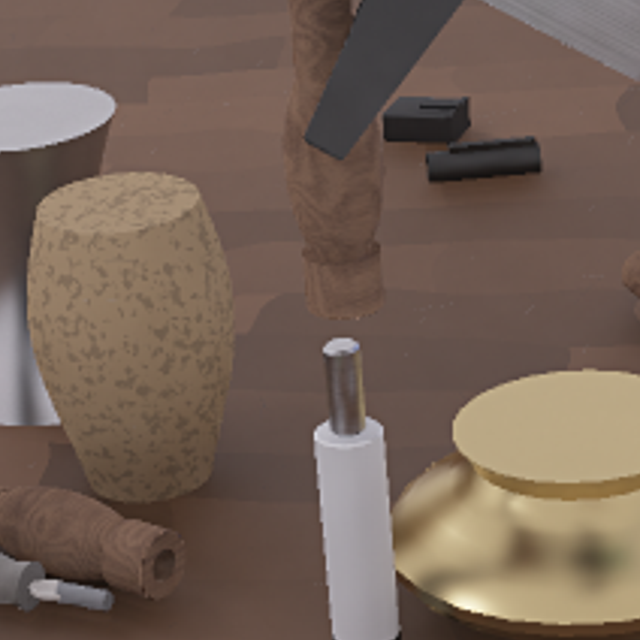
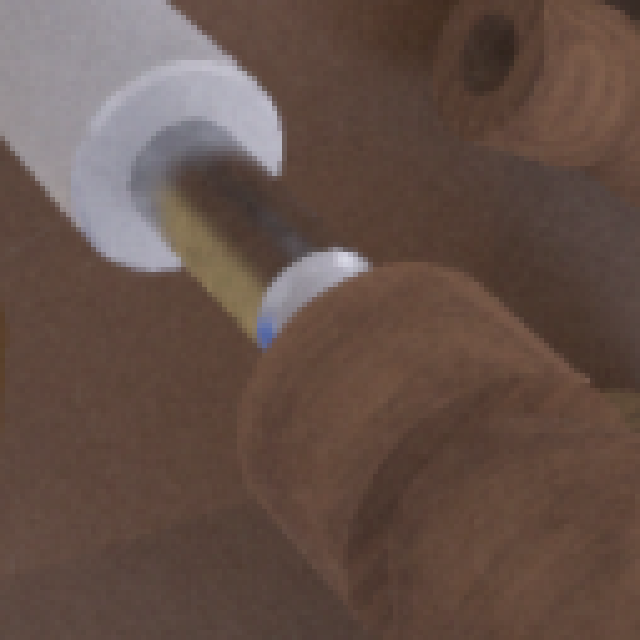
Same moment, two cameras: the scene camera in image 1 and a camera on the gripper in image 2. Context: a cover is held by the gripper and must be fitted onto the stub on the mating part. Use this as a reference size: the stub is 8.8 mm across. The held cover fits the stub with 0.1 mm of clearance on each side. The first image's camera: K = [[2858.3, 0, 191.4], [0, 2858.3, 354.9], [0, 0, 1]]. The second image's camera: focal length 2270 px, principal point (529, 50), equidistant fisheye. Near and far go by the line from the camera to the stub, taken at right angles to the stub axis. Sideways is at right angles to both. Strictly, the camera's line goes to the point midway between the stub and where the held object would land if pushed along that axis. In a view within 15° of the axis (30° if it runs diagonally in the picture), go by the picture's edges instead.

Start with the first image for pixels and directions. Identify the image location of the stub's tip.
(340, 344)

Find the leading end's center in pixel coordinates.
(345, 304)

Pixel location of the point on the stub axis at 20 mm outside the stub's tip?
(334, 267)

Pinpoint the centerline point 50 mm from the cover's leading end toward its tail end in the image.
(328, 104)

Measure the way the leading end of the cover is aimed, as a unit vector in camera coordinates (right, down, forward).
[0.10, 0.91, 0.41]

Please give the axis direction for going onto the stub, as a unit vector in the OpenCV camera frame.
[0.10, 0.91, 0.41]

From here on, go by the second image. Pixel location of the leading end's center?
(374, 398)

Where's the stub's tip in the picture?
(325, 317)

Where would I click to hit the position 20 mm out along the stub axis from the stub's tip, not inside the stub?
(484, 477)

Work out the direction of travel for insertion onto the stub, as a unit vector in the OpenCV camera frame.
[-0.52, -0.37, 0.77]

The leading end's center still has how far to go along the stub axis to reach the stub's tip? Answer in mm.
10.8 mm

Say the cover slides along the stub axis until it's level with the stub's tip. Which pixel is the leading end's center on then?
(293, 315)

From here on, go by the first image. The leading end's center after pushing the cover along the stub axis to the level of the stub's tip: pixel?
(349, 345)

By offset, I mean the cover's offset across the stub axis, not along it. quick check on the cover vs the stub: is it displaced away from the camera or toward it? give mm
toward the camera, 1.2 mm

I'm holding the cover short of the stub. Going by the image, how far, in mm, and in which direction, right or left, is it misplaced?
2.0 mm, right
